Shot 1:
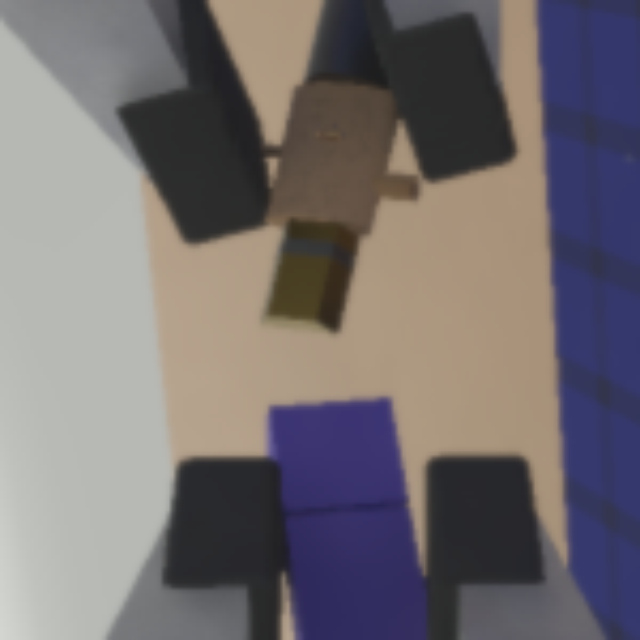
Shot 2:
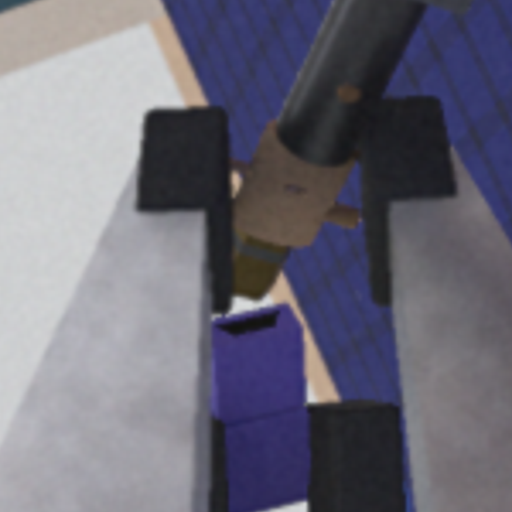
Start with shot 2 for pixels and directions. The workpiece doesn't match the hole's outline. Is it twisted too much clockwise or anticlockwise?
clockwise
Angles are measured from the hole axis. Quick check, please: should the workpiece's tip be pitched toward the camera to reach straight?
Yes
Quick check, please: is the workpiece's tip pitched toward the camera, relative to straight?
No
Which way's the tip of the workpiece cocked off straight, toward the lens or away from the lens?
Away
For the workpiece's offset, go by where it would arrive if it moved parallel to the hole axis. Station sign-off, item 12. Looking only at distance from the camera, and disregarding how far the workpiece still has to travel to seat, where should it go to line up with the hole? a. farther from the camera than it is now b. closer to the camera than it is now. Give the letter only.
a
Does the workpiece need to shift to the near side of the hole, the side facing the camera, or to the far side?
far
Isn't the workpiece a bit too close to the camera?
Yes
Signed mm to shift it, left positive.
-0.9 mm
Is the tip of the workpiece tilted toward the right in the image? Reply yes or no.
no
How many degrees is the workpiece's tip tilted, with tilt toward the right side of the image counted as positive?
-23°
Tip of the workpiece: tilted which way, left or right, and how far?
23° to the left
